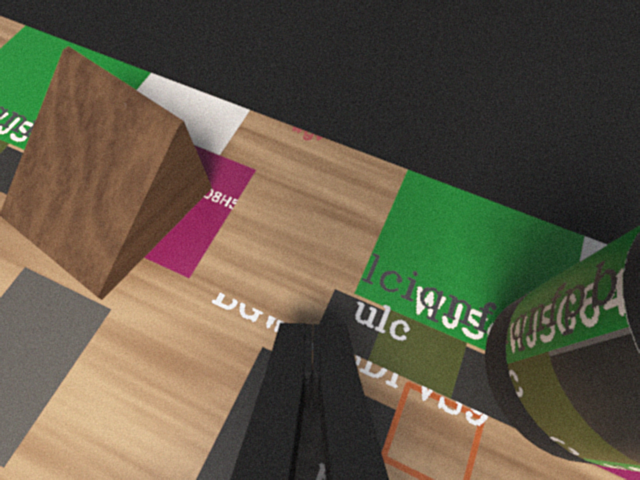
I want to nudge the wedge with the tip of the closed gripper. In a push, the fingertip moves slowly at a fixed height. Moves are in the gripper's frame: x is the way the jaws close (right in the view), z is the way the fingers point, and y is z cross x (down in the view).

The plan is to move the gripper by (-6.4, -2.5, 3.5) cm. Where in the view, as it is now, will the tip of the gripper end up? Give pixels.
(112, 200)

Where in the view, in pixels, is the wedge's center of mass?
(111, 169)

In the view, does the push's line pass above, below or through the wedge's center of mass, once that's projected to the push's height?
Below it

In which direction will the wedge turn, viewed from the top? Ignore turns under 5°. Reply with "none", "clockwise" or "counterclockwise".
clockwise
